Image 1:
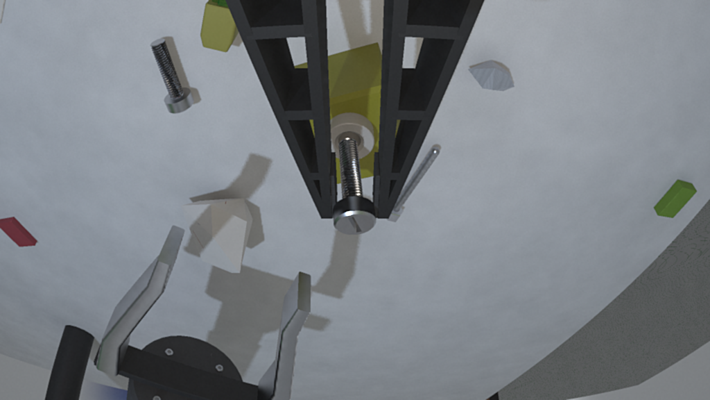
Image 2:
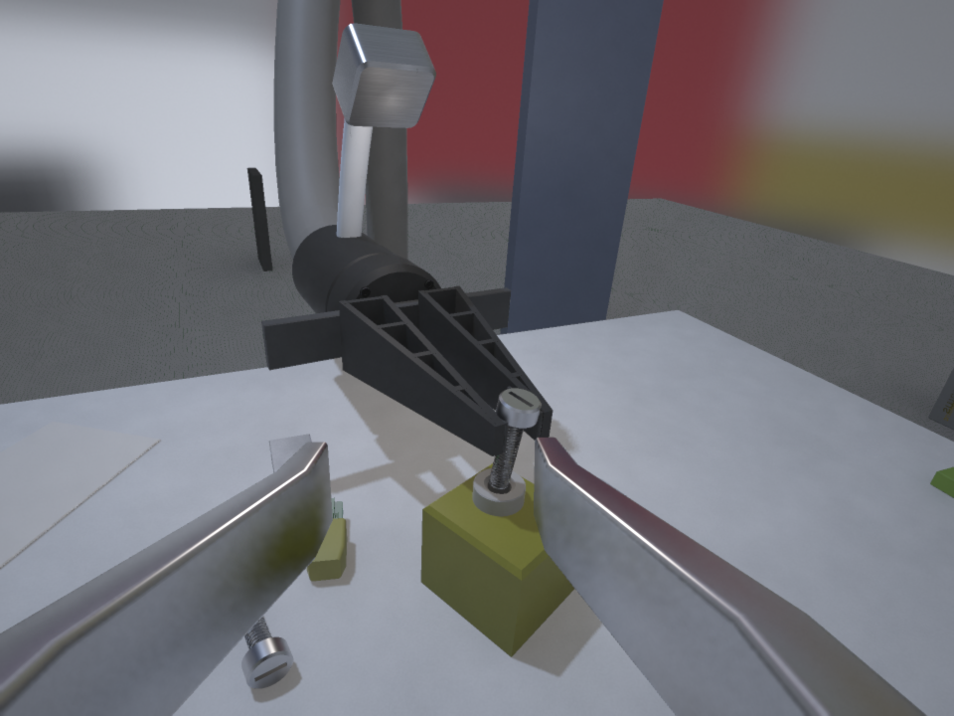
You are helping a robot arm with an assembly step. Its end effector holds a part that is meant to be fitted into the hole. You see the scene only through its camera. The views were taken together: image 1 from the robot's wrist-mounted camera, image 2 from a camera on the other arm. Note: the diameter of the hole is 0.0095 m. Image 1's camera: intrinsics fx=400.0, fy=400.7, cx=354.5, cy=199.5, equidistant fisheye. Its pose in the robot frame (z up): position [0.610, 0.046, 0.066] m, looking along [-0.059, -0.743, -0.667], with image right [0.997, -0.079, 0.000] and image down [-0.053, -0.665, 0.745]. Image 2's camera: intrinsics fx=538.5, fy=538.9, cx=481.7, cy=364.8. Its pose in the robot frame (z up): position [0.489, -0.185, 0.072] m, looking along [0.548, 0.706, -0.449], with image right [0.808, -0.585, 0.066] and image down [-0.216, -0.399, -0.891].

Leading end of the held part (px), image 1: (347, 144)
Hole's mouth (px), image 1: (349, 143)
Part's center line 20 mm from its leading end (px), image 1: (351, 182)
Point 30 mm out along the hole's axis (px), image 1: (348, 196)
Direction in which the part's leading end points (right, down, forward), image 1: [-0.07, -0.81, 0.58]
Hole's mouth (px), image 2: (499, 483)
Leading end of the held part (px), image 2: (498, 482)
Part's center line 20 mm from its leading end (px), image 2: (509, 442)
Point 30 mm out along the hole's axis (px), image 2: (506, 417)
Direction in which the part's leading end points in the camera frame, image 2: [-0.18, 0.85, 0.49]
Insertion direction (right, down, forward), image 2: [-0.07, 0.89, 0.45]
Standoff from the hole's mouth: 0.6 mm
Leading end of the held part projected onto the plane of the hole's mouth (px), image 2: (498, 484)
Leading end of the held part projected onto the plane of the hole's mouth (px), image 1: (347, 143)
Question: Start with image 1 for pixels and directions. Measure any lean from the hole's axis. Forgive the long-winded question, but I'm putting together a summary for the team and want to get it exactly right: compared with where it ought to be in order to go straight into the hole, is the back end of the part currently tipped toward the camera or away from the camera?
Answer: Away
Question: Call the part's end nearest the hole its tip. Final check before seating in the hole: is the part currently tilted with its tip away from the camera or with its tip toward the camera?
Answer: It is tilted with its tip 6° toward the camera.
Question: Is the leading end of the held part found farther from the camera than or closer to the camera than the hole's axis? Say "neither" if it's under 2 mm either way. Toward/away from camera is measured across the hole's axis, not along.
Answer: neither
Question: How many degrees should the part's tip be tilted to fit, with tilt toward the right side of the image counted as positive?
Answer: 4°
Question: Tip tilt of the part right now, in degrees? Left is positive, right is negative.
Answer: +4°
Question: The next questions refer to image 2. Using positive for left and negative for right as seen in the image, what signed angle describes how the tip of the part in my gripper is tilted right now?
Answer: 7°
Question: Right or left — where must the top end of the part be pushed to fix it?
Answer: It must be pushed to the left.
